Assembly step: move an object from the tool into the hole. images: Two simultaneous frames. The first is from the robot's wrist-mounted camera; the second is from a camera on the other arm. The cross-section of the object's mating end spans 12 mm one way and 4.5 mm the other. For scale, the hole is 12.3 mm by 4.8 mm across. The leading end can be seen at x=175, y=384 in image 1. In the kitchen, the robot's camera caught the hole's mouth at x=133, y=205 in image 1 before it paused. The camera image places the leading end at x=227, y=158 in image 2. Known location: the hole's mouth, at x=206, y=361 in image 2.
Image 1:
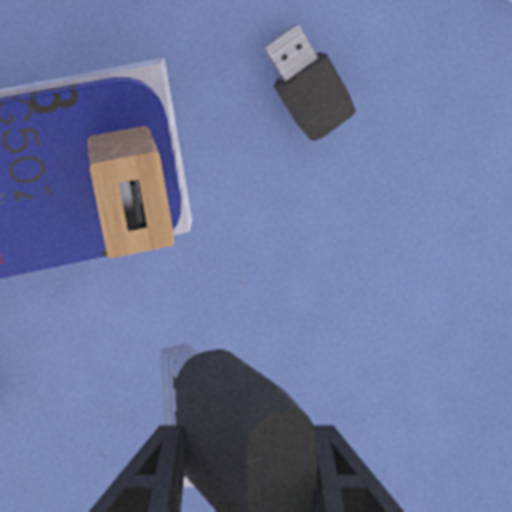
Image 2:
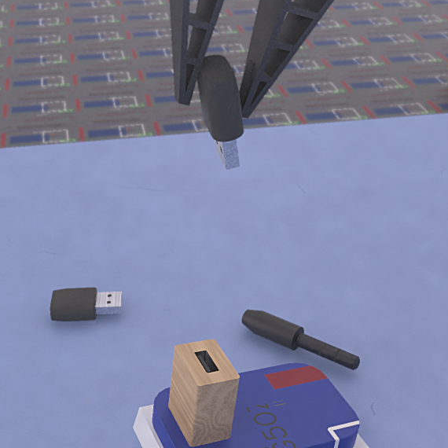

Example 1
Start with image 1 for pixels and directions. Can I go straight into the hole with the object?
Not yet. Tilt the object's back end 17 degrees left and 4 degrees farther from the camera, pivoting on its leading end. Roll it 8 degrees counterclockwise, as seen from its back end. Shift the object 3.0 mm closer to the camera. Then guide it straight in.
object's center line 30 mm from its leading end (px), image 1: x=273, y=472
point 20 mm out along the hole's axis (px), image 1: x=139, y=234
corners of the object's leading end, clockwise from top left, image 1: x=159, y=348, x=187, y=342, x=192, y=419, x=164, y=427
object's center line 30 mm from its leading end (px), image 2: x=216, y=74
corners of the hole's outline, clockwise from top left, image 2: x=193, y=352, x=206, y=350, x=219, y=370, x=206, y=373
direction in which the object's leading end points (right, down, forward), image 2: [0.10, 0.77, 0.63]
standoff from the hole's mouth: 78.3 mm
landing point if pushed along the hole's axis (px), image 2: x=202, y=356
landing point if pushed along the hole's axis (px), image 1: x=136, y=217

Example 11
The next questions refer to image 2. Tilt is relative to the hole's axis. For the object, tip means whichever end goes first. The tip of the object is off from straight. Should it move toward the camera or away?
toward
